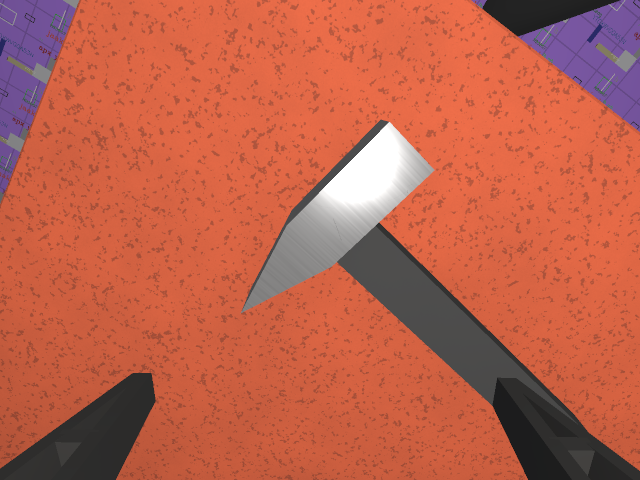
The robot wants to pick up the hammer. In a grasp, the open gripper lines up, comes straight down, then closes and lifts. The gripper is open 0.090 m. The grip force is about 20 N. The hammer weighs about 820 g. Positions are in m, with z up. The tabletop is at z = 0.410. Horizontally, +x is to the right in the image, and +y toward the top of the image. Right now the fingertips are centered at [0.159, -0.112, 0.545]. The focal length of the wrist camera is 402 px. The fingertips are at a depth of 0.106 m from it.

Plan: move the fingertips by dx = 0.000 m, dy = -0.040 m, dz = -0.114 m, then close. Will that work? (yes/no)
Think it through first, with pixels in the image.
Open fingertips: [244, 311] and [404, 313]
Their height above the table: 0.020 m
Way in: a finger hits the hammer at [404, 323].
Answer: no

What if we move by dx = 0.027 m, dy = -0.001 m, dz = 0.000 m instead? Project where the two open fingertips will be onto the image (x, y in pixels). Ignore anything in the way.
[255, 392] and [597, 396]

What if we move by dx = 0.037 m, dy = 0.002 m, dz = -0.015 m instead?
[296, 349] and [602, 353]

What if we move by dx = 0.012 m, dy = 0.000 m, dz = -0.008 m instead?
[207, 368] and [526, 372]

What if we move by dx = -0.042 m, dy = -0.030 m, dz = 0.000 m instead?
[23, 471] and [333, 476]

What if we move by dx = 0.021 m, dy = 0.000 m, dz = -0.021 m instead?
[248, 343] and [537, 347]

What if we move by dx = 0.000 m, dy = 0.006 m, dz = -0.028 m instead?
[185, 314] and [463, 317]

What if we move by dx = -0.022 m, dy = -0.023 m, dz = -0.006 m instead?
[100, 436] and [401, 441]
